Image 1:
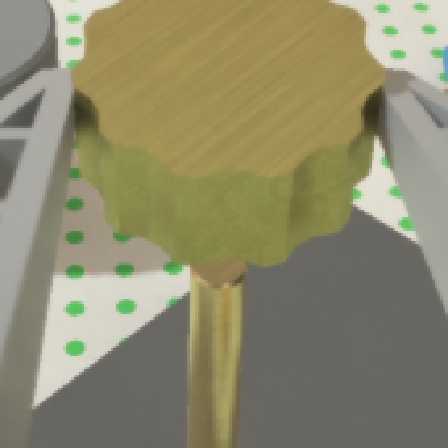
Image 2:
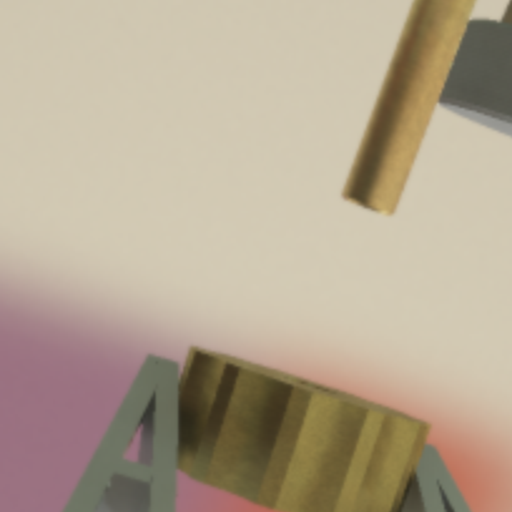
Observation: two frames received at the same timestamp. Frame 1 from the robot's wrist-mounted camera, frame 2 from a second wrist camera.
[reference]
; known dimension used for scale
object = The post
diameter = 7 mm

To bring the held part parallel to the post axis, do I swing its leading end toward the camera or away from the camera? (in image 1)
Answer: Toward
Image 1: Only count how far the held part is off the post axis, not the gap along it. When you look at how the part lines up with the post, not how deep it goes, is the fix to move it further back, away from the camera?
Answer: Yes
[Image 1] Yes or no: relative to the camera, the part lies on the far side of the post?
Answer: No
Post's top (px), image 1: (218, 265)
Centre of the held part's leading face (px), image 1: (223, 151)
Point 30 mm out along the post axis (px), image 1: (225, 72)
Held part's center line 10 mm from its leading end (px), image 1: (226, 89)
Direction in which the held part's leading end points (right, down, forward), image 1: [0.01, 0.72, 0.69]
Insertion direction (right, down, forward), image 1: [0.00, 0.81, 0.58]
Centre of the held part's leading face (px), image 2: (310, 385)
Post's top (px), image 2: (366, 207)
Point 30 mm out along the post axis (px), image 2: (281, 430)
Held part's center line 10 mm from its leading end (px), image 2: (285, 460)
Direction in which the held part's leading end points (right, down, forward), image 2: [0.31, -0.94, -0.16]
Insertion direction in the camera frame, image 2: [0.34, -0.90, -0.29]
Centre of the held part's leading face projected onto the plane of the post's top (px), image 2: (375, 212)
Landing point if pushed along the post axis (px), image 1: (218, 292)
